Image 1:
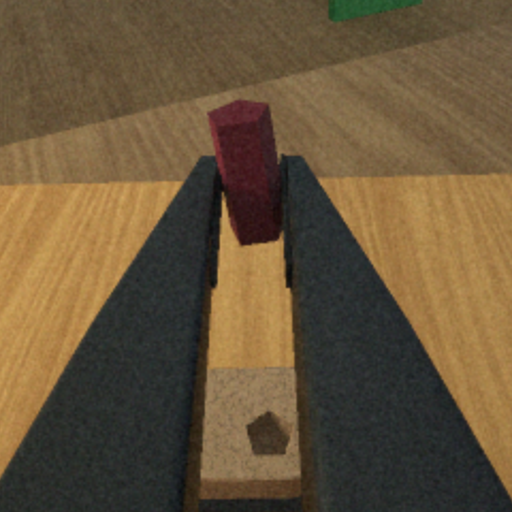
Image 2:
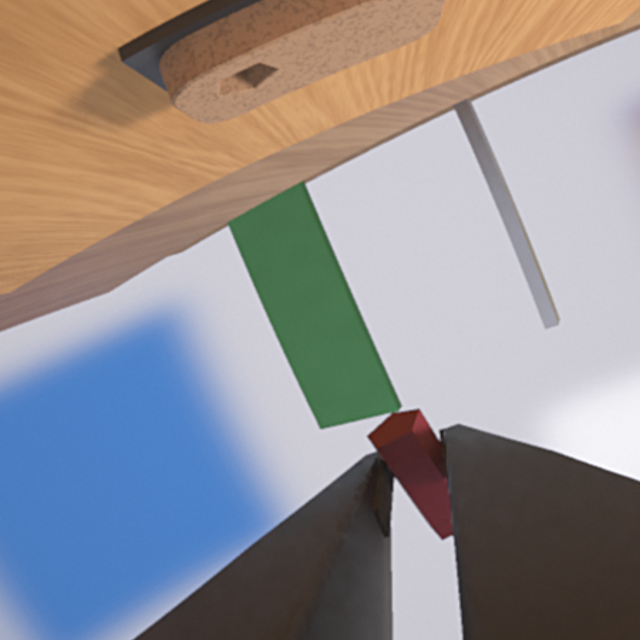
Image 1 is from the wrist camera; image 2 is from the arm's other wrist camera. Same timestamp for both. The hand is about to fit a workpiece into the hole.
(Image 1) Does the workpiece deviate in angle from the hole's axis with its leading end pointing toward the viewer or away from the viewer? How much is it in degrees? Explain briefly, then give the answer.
If it were straight, the workpiece would be seen about 48° from end-on
It's seen about 55° from end-on
Its rear end leans 55 - 48 = 7° away from the viewer, so its leading end points toward the viewer
Answer: Toward, 7 degrees

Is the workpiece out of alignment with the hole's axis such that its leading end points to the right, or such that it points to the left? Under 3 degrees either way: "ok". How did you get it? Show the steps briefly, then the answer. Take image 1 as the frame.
Leading end at (259,228)
30 mm back along its center line: (237,113)
If it were straight, that would be at (253,120)
The difference has a component of 15.2 px to the left
At about 4.68 px/mm, that's 15.2 / 4.68 = 3.2 mm
Its rear end leans asin(3.2 / 30) = 6° that way, so its leading end points to the right
Answer: Right

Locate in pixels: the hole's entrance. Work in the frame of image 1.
(270,433)

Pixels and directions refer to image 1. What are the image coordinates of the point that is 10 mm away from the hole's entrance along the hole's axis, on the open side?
(268,413)

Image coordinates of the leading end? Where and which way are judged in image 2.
(393,426)

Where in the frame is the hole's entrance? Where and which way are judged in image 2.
(246,80)

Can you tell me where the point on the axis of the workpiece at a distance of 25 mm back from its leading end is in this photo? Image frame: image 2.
(444,504)

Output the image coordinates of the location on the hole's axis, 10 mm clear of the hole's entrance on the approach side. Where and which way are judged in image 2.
(261,119)

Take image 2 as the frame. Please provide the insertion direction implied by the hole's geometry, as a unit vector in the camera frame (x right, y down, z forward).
[-0.39, -0.92, -0.09]

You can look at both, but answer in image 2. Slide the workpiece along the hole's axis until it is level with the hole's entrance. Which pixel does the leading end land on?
(243,79)

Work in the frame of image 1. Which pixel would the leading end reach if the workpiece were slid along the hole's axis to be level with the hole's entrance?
(271,437)

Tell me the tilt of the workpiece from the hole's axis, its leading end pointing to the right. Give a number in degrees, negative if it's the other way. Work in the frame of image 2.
-7

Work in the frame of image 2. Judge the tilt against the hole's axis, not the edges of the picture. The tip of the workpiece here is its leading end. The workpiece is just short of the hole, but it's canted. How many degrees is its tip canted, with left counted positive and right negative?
+7°
